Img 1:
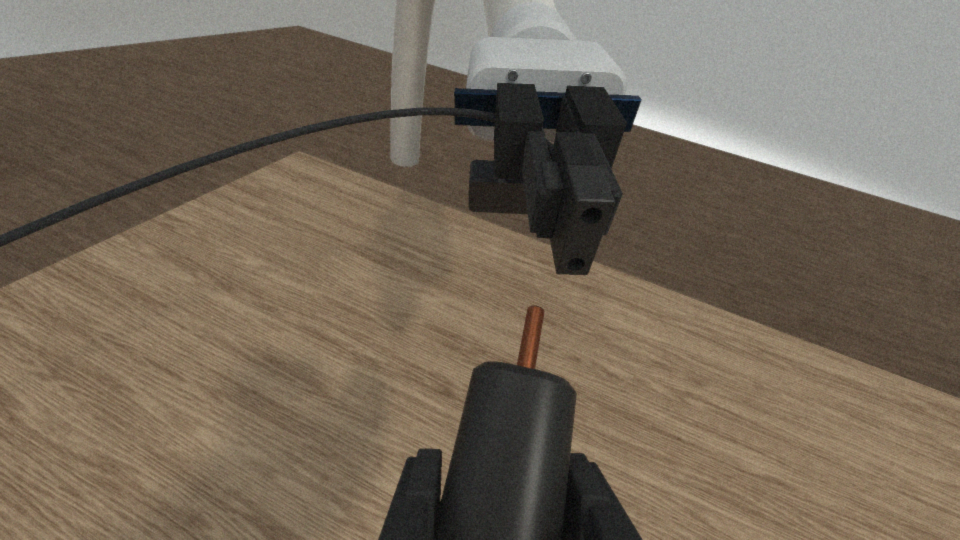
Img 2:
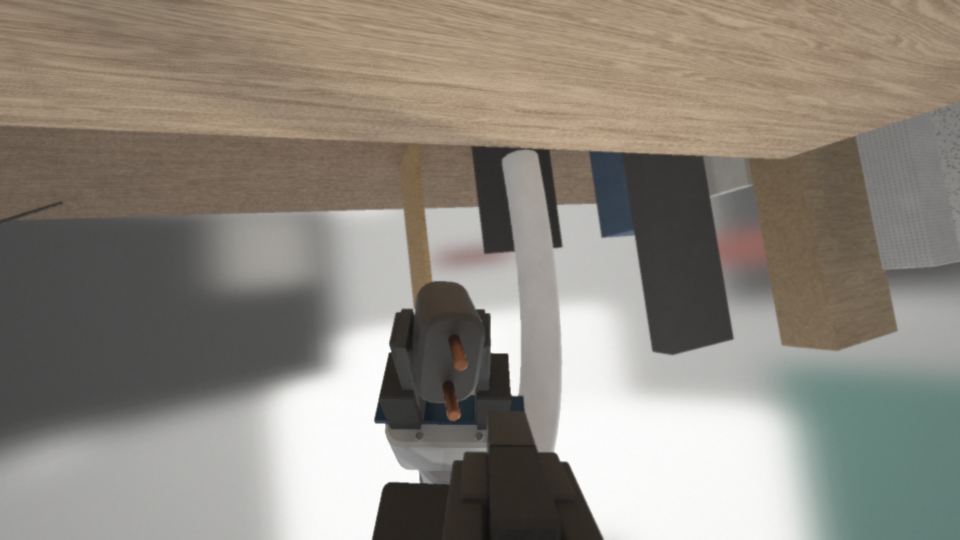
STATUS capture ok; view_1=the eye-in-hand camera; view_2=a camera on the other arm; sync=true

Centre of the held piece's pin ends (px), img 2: (457, 391)
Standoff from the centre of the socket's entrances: 19 mm
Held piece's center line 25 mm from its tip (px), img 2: (447, 350)
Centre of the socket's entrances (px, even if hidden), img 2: (505, 466)
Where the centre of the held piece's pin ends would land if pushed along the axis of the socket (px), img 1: (529, 269)
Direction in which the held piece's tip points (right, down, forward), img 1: [0.24, -0.86, 0.45]
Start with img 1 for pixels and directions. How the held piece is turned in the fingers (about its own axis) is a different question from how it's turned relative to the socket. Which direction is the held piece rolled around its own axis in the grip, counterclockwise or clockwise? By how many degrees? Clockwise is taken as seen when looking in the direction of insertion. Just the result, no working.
7.5° counterclockwise
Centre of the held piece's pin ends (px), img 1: (534, 320)
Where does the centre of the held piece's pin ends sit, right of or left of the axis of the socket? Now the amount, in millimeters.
17 mm left
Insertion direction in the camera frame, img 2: [0.00, -0.01, -1.00]
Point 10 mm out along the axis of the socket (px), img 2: (503, 446)
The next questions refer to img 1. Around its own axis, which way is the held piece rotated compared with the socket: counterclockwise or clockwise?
Counterclockwise
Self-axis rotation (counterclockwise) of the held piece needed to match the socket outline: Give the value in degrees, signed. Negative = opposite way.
-5.6
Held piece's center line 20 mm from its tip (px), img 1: (521, 394)
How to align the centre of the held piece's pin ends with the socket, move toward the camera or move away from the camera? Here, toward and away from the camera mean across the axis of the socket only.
Toward
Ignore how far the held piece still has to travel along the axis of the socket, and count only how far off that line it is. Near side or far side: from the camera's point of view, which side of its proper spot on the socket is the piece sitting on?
Far side
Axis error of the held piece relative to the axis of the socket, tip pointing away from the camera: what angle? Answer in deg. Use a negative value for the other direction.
-12.9
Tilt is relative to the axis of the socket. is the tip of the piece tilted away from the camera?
no
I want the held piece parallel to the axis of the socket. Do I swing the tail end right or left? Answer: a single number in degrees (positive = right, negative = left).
17.0
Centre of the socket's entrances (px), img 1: (583, 241)
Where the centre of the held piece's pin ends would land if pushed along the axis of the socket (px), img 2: (453, 417)
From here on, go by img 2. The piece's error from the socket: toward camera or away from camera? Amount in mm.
Toward camera, 13 mm.
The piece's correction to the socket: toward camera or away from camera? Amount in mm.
Away from camera, 13 mm.
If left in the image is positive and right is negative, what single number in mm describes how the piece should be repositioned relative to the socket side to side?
-14 mm
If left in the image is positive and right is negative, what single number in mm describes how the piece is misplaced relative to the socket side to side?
+14 mm
